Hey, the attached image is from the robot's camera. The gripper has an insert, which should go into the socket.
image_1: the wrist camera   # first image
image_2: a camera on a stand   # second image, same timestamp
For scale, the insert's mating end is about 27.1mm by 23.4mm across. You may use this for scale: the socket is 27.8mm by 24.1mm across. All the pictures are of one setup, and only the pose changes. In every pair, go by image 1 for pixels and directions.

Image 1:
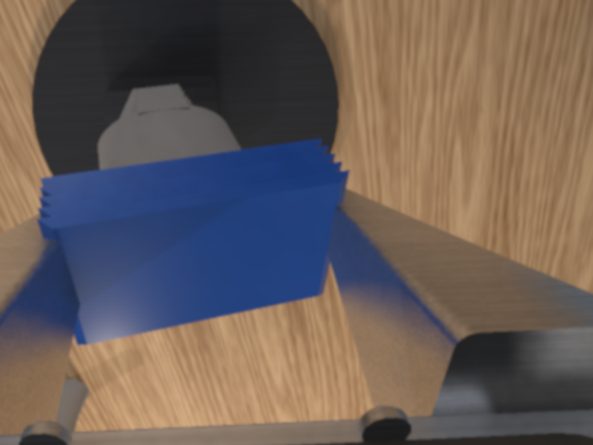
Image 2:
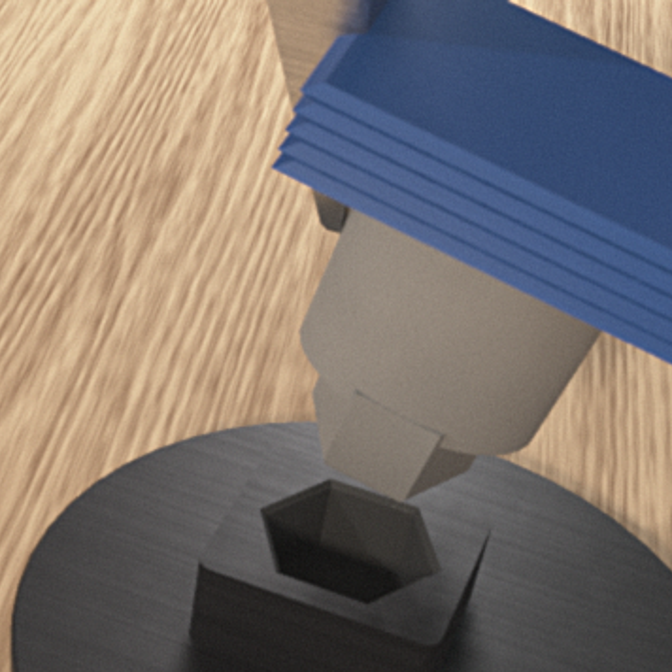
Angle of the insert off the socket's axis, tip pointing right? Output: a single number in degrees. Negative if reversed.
-13.7
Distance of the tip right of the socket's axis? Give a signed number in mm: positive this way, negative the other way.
-2.7
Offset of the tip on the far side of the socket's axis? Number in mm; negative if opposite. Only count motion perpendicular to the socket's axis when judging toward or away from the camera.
-10.9
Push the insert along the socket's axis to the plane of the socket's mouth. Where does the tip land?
x=161, y=107
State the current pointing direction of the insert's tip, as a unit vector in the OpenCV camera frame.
[-0.24, -0.59, 0.77]
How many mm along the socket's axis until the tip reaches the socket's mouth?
12.7 mm

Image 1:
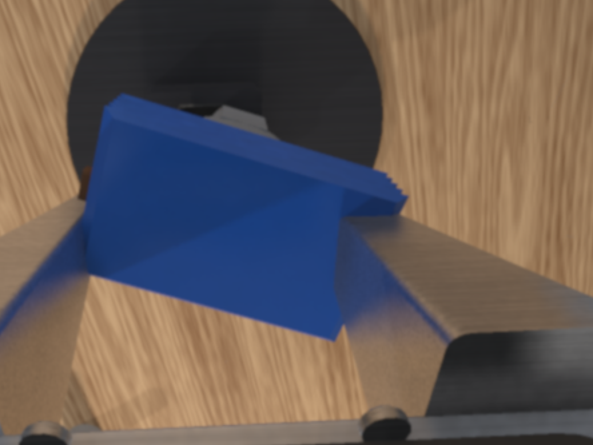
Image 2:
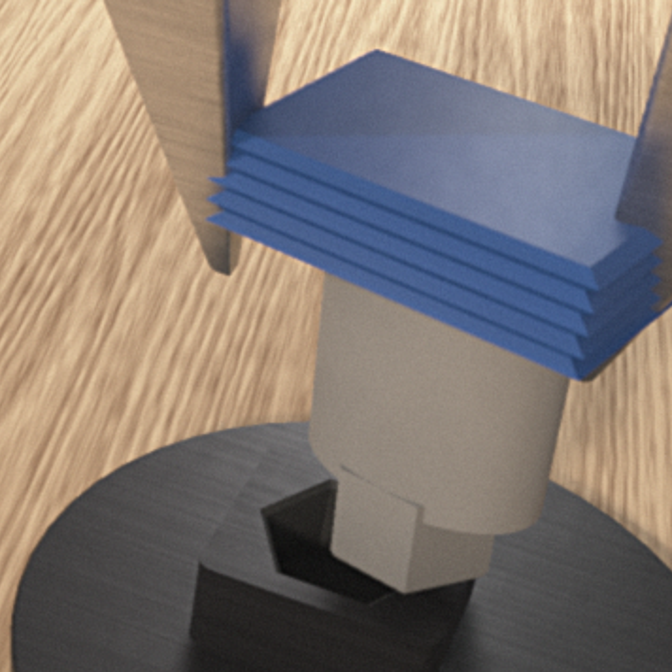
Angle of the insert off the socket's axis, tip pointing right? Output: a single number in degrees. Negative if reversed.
+4.3
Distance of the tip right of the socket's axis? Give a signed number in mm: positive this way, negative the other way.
+9.3
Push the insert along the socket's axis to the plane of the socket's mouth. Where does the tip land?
x=232, y=141
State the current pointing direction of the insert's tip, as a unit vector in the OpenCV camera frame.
[0.05, -0.39, 0.92]
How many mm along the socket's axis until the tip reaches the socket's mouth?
3.9 mm

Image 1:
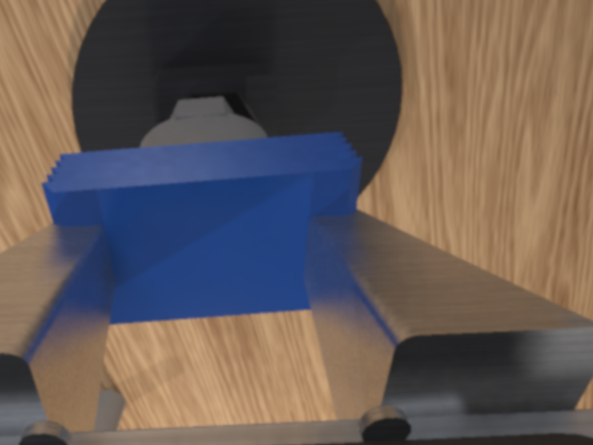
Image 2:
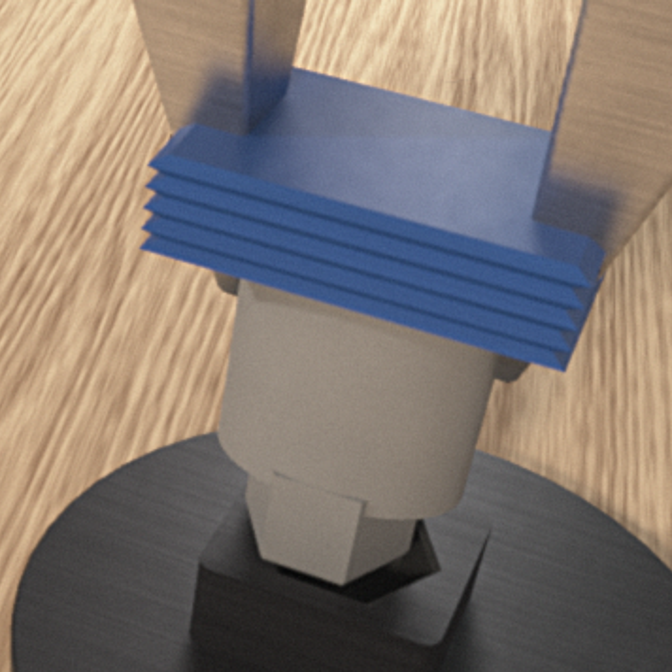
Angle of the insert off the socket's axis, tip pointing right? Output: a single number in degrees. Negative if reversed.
0.0
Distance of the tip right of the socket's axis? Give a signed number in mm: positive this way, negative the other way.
-4.2
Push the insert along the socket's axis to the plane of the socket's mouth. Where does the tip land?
x=203, y=132
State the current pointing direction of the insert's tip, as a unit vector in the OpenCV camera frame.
[-0.03, -0.49, 0.87]
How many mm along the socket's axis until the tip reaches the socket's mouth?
0.2 mm

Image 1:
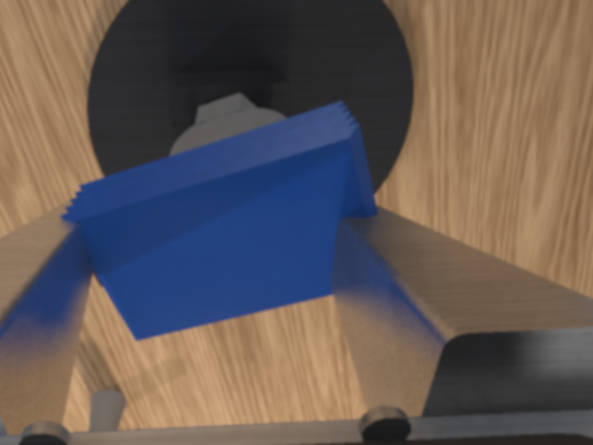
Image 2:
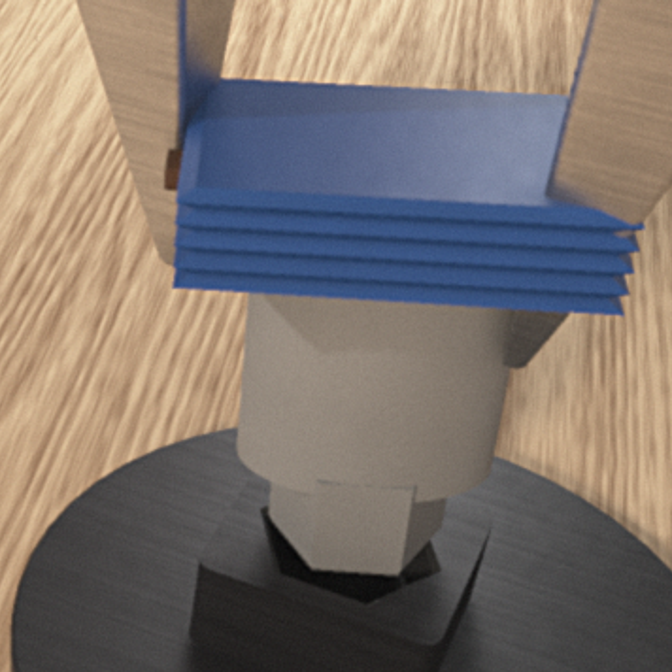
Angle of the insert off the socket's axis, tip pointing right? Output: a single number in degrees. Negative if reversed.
+4.0
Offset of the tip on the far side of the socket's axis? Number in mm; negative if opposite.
-2.1
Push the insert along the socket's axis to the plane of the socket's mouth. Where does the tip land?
x=231, y=131
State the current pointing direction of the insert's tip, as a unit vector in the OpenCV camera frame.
[0.04, -0.49, 0.87]
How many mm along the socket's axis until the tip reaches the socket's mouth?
1.0 mm

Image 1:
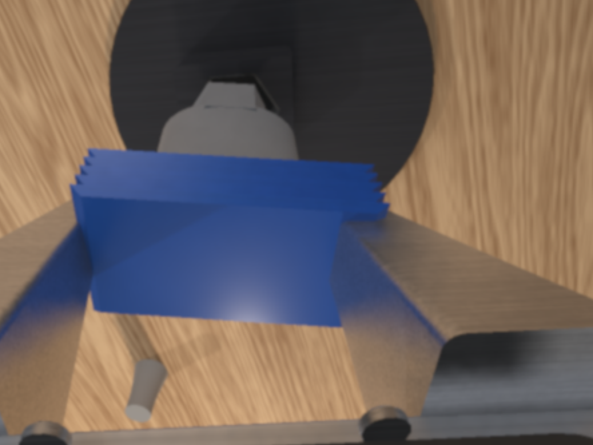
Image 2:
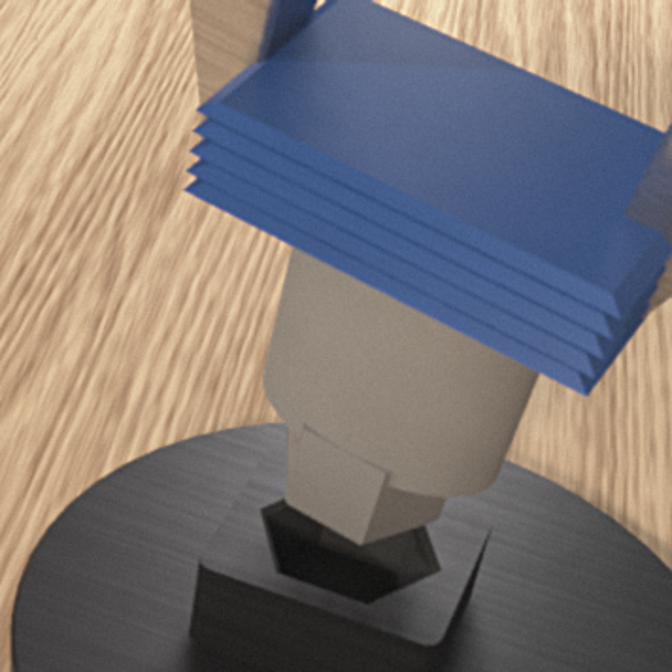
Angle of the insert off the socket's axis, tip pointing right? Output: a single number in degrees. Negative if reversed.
-7.4
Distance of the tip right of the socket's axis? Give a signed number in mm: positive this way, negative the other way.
-1.6
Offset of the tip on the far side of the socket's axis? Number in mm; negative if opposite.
-1.9
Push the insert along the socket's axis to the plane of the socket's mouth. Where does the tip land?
x=232, y=106
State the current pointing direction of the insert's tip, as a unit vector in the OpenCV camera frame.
[0.05, -0.61, 0.79]
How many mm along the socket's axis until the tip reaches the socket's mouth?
9.6 mm
